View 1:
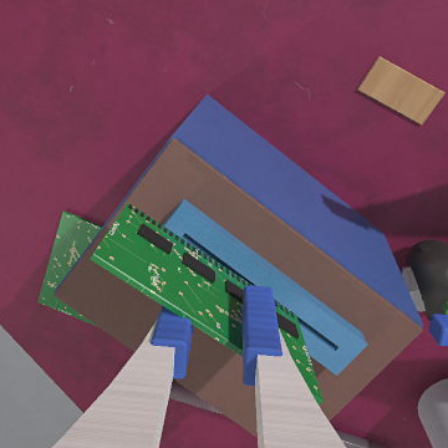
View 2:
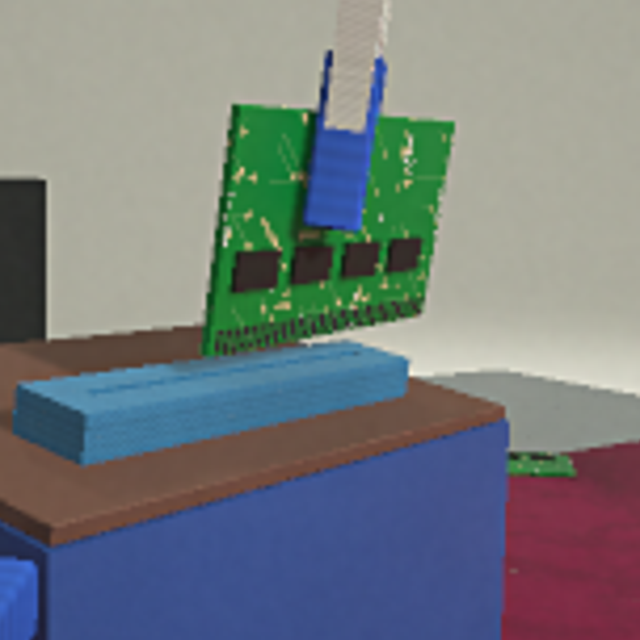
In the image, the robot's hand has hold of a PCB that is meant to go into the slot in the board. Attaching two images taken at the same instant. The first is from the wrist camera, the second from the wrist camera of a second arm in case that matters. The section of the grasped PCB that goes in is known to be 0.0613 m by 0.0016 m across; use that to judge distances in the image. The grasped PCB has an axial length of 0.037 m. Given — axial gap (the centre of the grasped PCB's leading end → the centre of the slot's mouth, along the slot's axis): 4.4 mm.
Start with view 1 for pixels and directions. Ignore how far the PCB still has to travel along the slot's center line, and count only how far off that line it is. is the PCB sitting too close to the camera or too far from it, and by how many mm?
too close to the camera, 12.6 mm

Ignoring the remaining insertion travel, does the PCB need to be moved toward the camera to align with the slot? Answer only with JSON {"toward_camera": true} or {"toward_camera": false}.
{"toward_camera": false}

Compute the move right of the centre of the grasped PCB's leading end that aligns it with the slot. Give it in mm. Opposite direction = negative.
14.9

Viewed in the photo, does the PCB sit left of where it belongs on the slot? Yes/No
Yes

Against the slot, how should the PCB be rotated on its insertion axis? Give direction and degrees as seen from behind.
Clockwise 2°

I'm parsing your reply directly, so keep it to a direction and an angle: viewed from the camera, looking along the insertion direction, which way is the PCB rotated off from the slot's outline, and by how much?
counterclockwise 2°

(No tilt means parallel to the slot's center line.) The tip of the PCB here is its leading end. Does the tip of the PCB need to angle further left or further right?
Further right

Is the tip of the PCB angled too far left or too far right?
Too far left

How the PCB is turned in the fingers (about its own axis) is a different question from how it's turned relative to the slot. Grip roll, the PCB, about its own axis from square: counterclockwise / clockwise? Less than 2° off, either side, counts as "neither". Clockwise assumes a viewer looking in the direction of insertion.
Clockwise
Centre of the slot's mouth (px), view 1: (261, 293)
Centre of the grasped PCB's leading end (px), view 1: (212, 261)
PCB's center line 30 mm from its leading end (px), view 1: (211, 315)
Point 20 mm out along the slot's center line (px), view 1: (265, 329)
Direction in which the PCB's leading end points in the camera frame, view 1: [0.01, -0.22, 0.97]
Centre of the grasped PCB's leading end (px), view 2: (324, 333)
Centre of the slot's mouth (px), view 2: (241, 369)
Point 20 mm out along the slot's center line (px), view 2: (258, 244)
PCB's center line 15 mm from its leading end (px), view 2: (338, 247)
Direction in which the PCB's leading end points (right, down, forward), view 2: [-0.15, 0.96, 0.23]
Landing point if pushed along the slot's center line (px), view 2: (321, 358)
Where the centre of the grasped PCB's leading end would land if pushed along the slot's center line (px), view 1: (213, 255)

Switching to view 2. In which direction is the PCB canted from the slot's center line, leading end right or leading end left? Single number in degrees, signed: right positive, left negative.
0
